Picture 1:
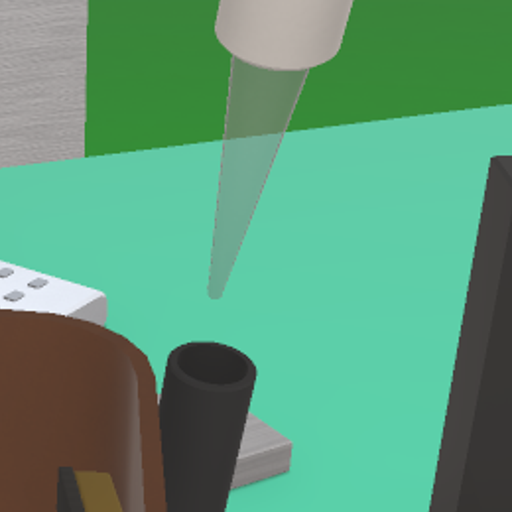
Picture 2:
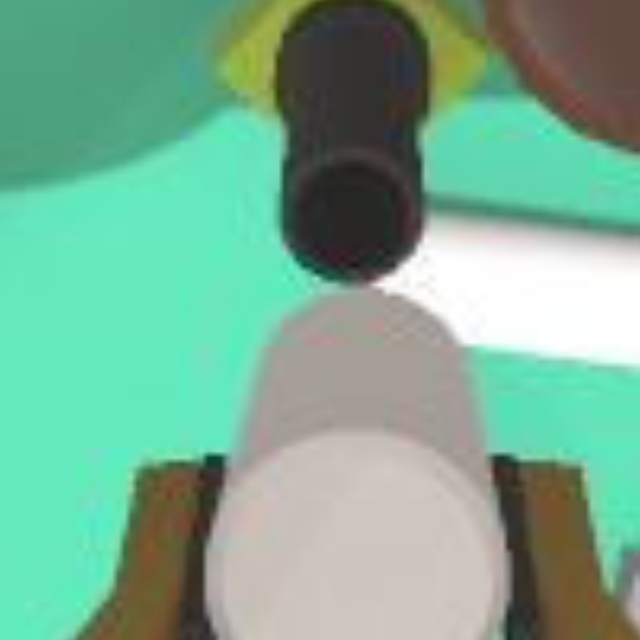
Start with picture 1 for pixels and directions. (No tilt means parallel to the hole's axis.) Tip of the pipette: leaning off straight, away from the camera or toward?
Away
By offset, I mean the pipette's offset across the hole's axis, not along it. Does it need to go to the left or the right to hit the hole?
right
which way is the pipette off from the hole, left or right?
left
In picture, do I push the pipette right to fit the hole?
Yes
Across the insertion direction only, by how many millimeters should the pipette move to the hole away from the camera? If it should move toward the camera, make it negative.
-3.7 mm
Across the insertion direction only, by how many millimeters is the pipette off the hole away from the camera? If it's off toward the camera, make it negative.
+3.7 mm
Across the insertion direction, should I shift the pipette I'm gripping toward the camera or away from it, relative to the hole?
I should shift it toward the camera.
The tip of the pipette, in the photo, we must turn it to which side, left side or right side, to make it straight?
right
